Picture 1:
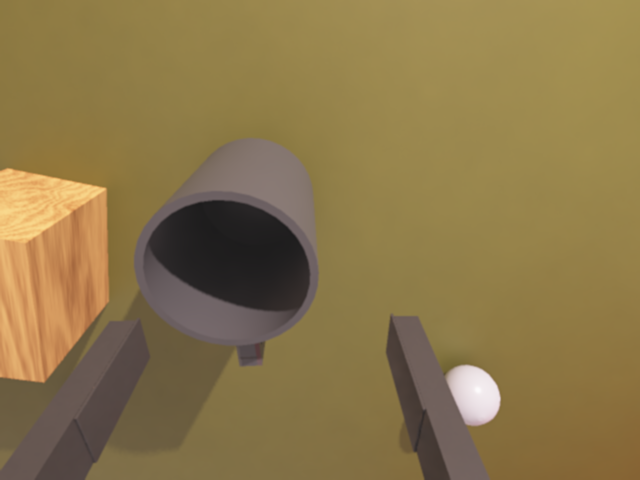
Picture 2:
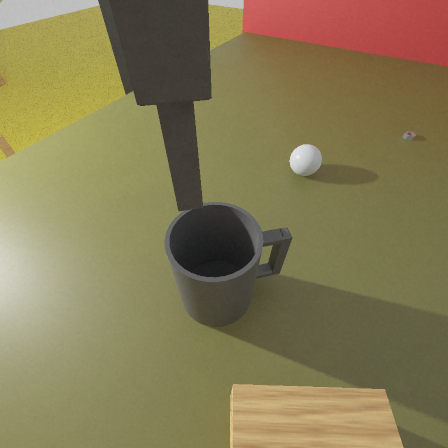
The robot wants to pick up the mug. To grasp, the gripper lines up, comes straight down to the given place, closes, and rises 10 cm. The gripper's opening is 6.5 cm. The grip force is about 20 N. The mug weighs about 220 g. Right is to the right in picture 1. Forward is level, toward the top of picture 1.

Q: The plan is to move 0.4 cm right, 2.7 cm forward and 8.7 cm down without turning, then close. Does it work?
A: No
